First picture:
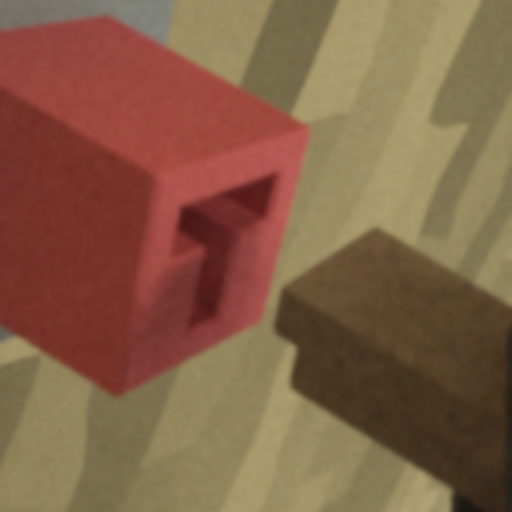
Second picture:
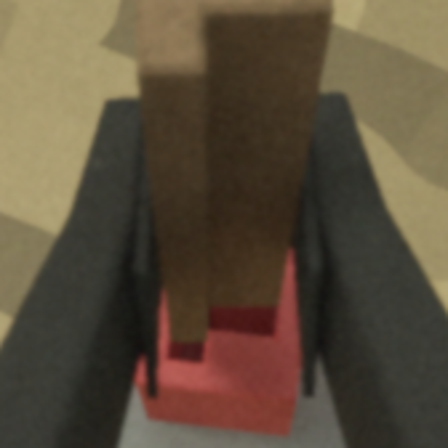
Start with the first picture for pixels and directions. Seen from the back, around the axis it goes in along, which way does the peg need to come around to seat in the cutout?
Clockwise

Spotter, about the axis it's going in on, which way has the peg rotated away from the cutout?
Counterclockwise
